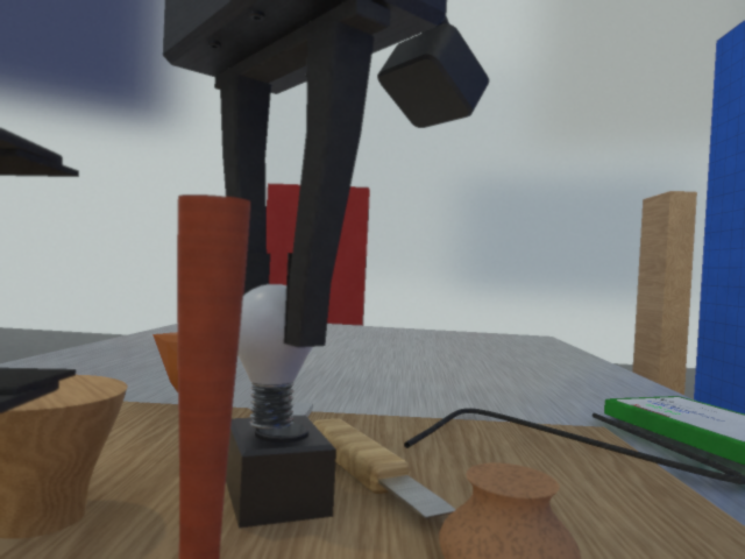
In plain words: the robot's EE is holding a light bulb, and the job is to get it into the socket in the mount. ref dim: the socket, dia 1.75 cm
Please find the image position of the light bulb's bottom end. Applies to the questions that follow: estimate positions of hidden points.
(271, 424)
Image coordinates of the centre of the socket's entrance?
(282, 428)
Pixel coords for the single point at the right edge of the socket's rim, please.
(305, 428)
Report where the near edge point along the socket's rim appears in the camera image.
(282, 435)
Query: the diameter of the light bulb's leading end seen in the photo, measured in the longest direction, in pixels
40
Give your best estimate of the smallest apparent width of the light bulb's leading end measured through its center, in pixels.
10
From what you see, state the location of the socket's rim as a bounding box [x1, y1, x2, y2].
[259, 422, 305, 435]
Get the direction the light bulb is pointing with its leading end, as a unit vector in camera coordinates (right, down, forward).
[-0.03, 1.00, -0.01]
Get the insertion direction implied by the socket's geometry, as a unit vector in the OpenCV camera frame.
[-0.05, 1.00, 0.02]
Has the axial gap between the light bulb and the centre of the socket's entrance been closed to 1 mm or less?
yes
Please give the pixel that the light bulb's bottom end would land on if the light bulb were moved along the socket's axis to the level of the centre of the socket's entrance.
(271, 425)
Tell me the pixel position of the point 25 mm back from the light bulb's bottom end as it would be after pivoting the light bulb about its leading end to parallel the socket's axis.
(274, 360)
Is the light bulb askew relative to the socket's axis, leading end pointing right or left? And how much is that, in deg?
1.1° right
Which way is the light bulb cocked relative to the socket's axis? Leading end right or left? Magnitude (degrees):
1.1° right
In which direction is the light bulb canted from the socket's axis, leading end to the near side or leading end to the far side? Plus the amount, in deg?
1.9° to the near side
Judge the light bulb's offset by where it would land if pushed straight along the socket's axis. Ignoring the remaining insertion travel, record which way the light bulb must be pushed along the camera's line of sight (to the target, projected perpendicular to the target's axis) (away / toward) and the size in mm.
Toward, 4.3 mm
